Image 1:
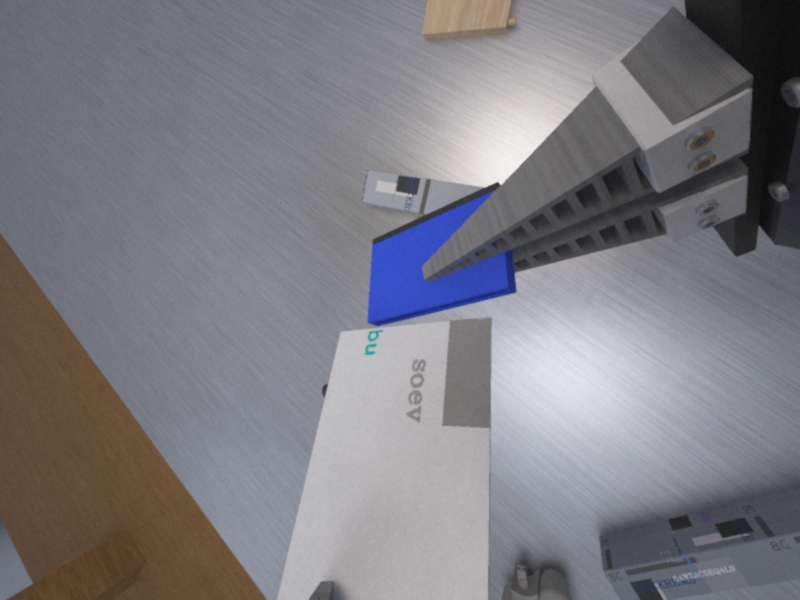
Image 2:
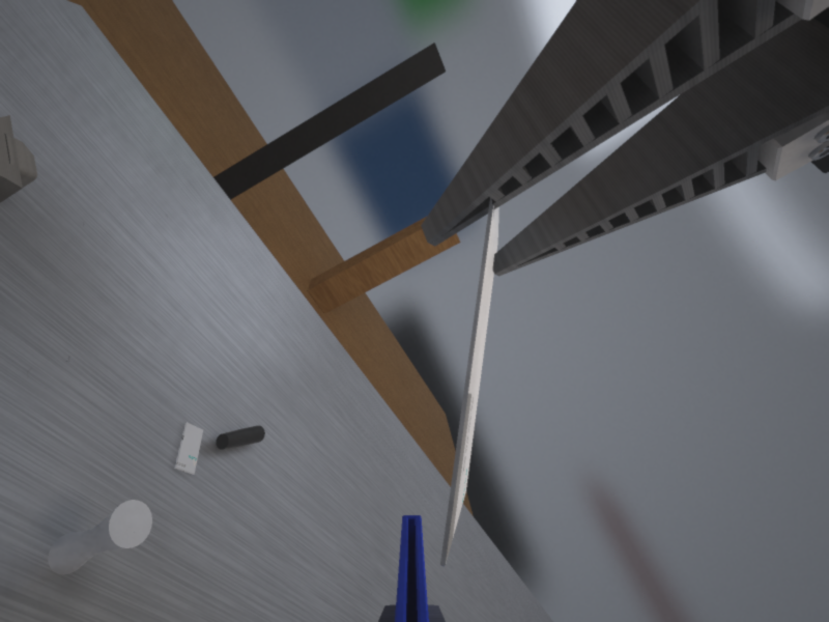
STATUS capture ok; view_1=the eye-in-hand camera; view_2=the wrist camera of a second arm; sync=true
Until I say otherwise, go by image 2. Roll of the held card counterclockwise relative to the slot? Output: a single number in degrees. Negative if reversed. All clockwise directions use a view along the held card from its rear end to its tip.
-12.3
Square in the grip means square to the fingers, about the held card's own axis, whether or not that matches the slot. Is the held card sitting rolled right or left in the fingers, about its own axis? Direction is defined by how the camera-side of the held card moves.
Right
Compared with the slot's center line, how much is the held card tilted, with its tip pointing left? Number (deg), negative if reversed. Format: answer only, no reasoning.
9.6
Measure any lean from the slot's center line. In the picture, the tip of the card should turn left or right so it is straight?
right
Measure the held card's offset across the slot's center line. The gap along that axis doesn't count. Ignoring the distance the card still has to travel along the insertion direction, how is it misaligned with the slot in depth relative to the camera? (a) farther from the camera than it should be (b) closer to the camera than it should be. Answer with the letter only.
a
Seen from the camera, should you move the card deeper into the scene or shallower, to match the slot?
Shallower
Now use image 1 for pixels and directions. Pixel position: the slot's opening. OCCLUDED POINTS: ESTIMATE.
(432, 310)
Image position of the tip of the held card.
(408, 325)
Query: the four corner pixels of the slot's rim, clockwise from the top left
(374, 323), (503, 290), (506, 293), (378, 324)
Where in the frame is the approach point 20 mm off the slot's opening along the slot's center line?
(432, 367)
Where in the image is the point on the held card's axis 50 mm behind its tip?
(383, 502)
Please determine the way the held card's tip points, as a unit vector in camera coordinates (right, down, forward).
[0.14, -0.86, 0.48]
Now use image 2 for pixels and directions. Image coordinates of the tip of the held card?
(456, 518)
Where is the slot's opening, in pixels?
(411, 558)
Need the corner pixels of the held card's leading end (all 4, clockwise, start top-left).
(462, 492), (465, 493), (445, 563), (441, 562)
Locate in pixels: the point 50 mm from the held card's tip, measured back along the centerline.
(482, 323)
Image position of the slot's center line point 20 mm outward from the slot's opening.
(411, 468)
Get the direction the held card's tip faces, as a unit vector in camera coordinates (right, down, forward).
[-0.17, 0.97, -0.20]
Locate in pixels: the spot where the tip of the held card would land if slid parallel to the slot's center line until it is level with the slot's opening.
(457, 555)
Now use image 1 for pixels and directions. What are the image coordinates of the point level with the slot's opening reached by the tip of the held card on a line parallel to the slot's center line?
(408, 302)
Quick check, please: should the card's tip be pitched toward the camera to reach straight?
Yes
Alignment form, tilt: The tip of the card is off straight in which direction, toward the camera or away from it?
The tip is off straight by 7.7° away from the camera.
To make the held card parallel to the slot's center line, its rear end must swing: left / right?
Right
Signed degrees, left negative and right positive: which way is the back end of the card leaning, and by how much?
-5.8°
